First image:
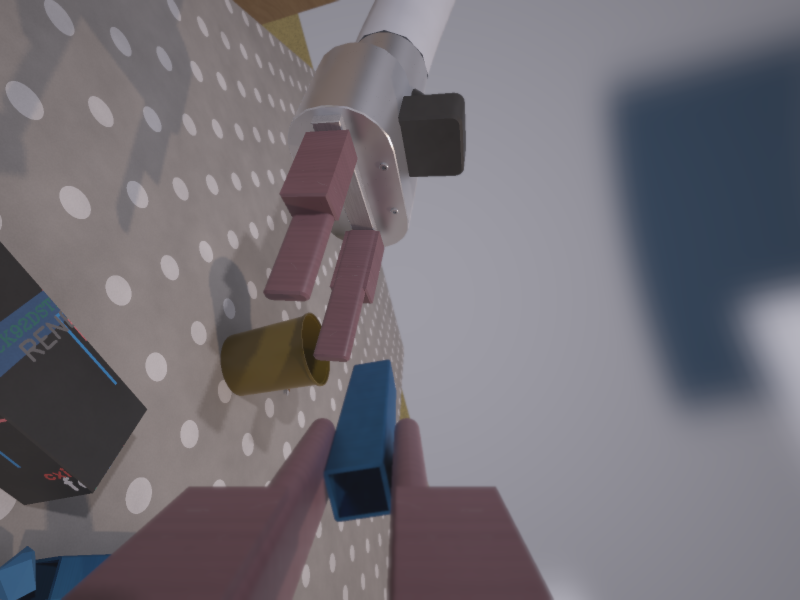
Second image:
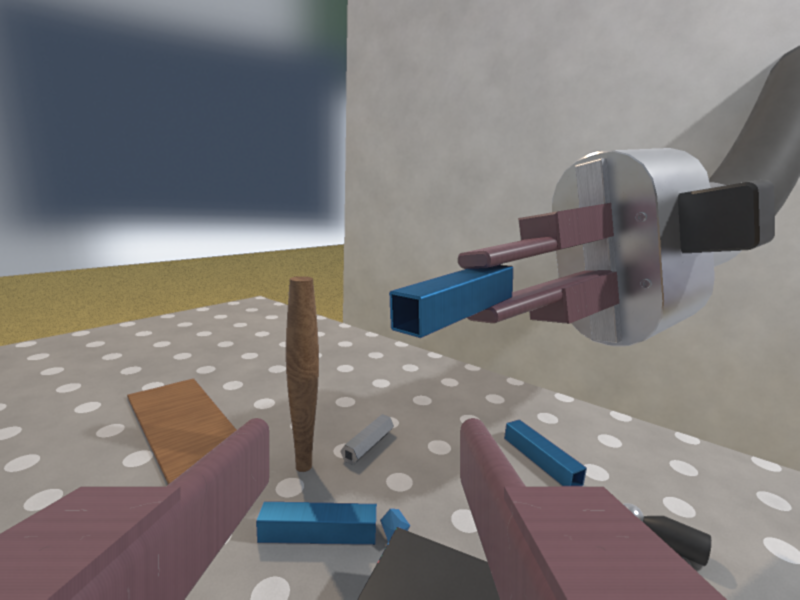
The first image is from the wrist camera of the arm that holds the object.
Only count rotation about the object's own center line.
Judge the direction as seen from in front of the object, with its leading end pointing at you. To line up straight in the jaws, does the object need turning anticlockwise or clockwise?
anticlockwise
